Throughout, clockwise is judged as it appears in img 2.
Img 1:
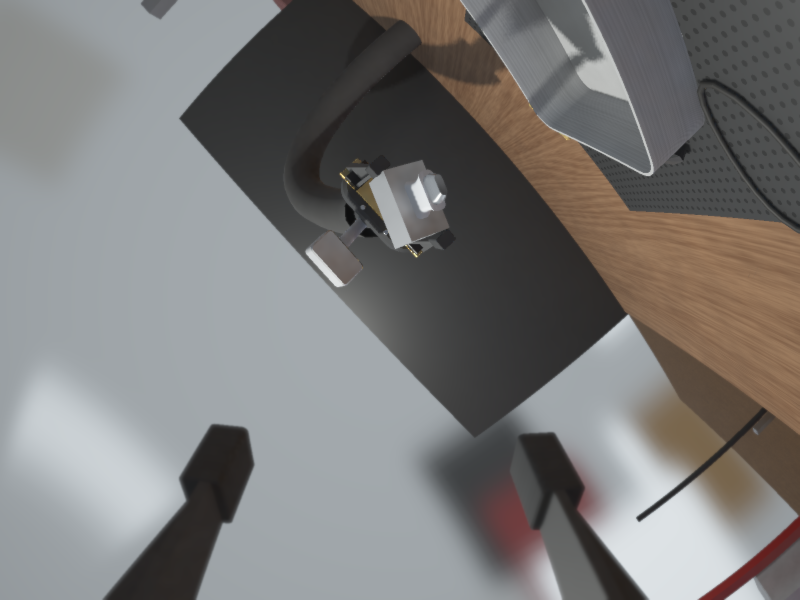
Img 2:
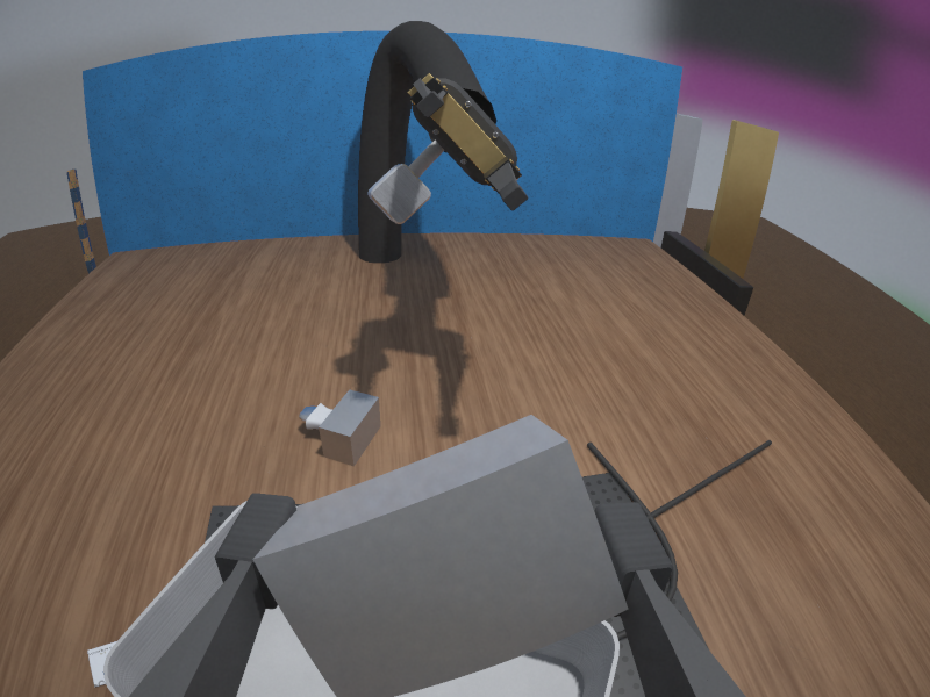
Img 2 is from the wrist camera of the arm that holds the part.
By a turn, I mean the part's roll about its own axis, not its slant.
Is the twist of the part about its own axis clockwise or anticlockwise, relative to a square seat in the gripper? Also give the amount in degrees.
anticlockwise, 24°
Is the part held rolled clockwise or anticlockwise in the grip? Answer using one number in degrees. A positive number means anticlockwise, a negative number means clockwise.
24
